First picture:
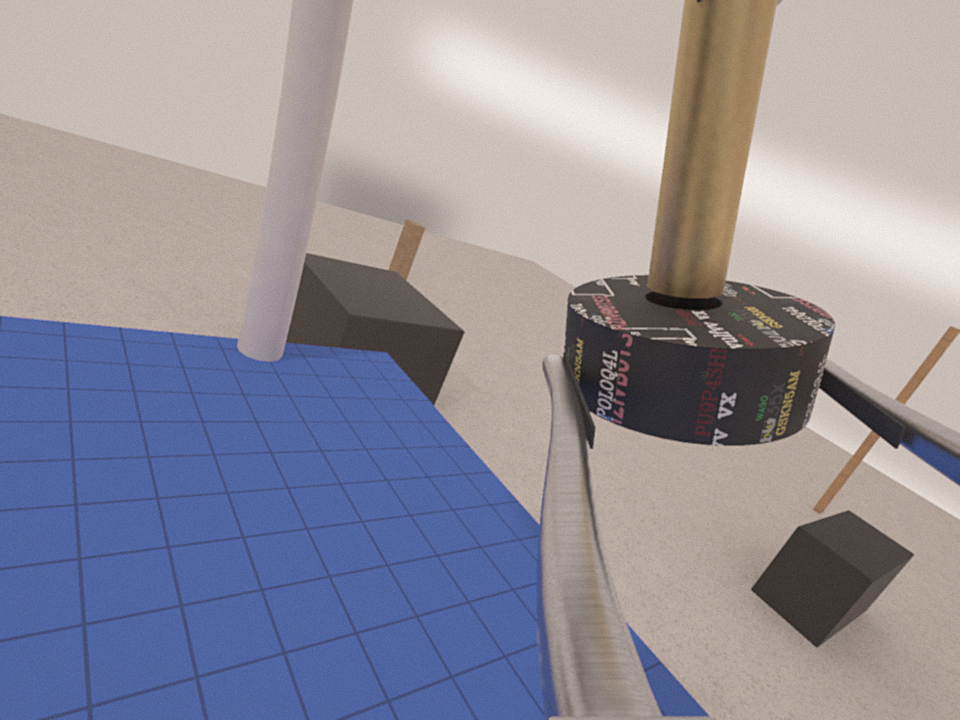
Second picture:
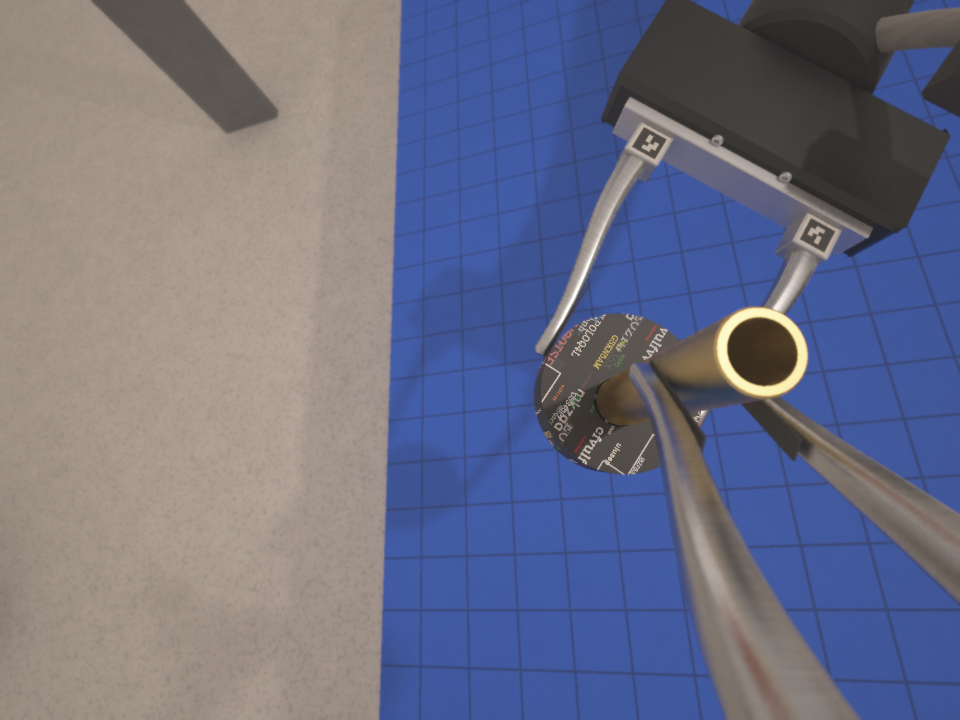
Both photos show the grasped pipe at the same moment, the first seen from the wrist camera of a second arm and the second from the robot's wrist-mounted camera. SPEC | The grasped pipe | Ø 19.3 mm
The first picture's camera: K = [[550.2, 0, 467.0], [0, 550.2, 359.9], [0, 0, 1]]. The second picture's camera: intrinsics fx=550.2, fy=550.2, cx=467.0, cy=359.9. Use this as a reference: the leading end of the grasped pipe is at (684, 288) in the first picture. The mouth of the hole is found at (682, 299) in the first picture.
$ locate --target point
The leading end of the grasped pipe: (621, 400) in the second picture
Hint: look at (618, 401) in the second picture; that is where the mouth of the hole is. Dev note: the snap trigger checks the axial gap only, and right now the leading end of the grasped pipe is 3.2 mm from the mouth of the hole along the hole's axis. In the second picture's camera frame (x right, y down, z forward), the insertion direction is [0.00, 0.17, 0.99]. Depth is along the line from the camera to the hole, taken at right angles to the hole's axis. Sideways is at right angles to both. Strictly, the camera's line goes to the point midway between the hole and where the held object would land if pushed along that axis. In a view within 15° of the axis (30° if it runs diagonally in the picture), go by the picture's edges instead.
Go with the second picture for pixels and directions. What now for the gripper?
It's lined up and straight, so guide it straight in.
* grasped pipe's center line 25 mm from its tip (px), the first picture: (699, 191)
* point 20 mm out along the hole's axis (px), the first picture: (694, 224)
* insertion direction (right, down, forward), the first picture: [0.00, 0.92, 0.38]
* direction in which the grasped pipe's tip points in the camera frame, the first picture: [0.00, 0.92, 0.38]
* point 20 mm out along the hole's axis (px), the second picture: (633, 396)
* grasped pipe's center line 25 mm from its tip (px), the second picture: (640, 394)
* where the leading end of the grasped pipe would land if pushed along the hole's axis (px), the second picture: (618, 401)
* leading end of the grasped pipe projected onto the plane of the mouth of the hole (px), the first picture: (682, 299)
